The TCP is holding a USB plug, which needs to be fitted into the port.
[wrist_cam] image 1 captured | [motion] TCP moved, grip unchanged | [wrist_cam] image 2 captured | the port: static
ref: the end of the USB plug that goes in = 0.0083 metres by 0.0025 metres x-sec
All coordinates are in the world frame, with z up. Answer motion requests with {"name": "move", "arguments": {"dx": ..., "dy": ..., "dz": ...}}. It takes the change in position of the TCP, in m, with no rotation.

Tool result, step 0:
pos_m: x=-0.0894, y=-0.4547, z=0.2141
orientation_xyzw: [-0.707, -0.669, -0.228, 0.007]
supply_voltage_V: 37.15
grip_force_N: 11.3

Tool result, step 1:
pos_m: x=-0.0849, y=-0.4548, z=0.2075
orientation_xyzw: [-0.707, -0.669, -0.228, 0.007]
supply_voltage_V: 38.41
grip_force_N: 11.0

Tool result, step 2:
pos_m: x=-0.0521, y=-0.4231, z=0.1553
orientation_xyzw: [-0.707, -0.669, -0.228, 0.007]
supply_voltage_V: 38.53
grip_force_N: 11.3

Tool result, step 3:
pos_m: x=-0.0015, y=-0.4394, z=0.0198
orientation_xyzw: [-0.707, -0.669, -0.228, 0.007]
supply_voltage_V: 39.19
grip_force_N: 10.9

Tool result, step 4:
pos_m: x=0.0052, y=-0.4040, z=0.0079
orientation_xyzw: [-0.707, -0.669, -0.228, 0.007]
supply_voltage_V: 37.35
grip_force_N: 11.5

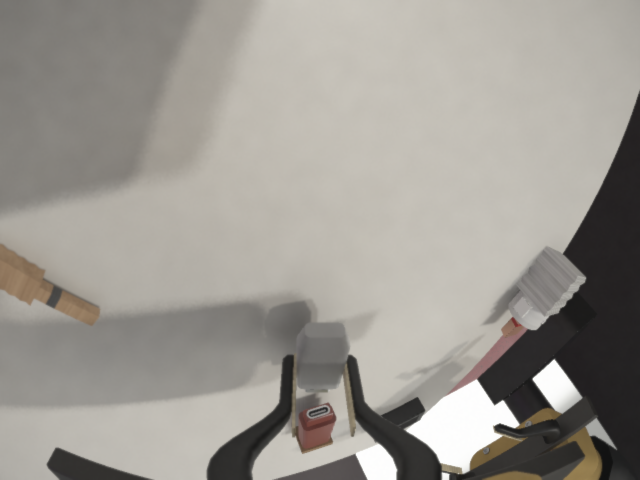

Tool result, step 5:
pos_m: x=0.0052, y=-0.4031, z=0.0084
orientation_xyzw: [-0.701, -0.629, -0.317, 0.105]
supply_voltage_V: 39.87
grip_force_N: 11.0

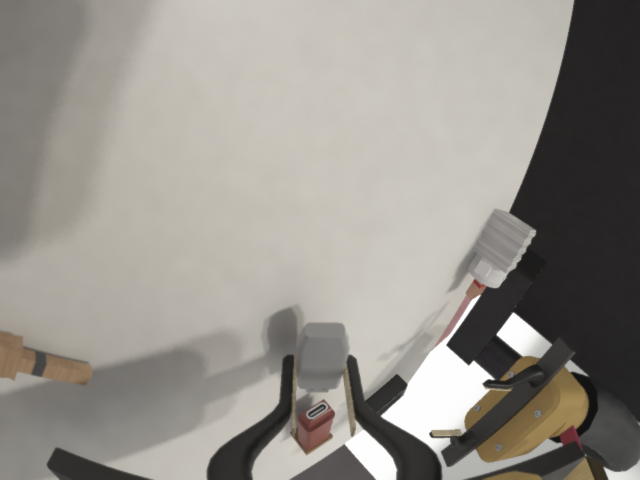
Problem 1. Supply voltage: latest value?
39.87 V
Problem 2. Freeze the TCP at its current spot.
{"name": "move", "arguments": {"dx": 0.0000, "dy": 0.0000, "dz": 0.0000}}
